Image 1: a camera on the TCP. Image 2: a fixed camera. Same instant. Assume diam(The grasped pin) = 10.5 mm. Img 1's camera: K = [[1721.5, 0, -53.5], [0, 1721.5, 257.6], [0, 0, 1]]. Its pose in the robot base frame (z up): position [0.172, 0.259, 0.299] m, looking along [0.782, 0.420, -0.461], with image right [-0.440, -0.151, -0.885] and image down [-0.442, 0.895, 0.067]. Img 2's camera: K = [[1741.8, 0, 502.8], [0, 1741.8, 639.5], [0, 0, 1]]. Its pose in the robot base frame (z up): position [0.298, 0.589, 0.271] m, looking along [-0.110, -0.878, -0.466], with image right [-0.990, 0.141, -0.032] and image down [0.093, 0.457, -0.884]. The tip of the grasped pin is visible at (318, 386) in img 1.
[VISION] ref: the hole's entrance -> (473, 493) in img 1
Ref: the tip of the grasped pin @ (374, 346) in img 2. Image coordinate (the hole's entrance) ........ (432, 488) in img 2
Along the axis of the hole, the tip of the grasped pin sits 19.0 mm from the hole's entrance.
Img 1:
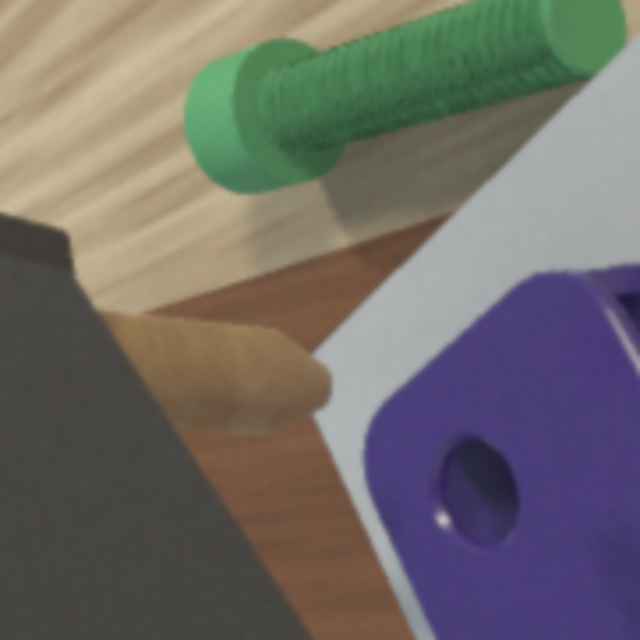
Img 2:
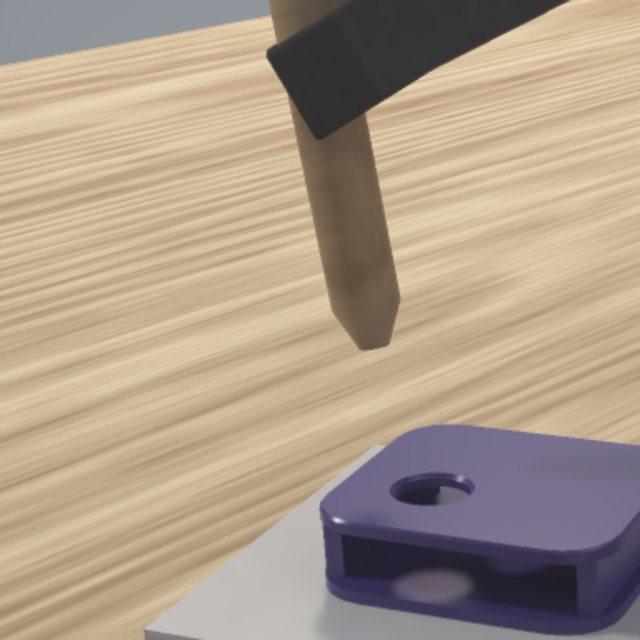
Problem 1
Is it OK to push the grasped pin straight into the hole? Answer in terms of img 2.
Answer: Not yet. Tilt the grasped pin's back end 7° to the right and 7° toward the viewer, pivoting on its leading end. Shift the grasped pin 7.3 mm to the right and 10.9 mm toward the viewer. Then slide it straight in.
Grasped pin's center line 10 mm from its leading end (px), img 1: (234, 378)
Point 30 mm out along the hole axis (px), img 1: (241, 534)
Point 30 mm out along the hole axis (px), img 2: (421, 293)
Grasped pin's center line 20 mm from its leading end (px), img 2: (348, 212)
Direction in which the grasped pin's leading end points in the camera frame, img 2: [0.17, 0.92, 0.35]
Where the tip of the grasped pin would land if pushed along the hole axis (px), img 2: (382, 464)
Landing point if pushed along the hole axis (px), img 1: (460, 368)
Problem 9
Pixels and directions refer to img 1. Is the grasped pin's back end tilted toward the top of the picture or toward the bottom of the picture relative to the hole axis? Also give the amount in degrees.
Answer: 10° up
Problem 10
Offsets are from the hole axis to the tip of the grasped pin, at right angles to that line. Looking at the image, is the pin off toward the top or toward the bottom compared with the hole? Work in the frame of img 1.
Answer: It's off toward the top of the image.
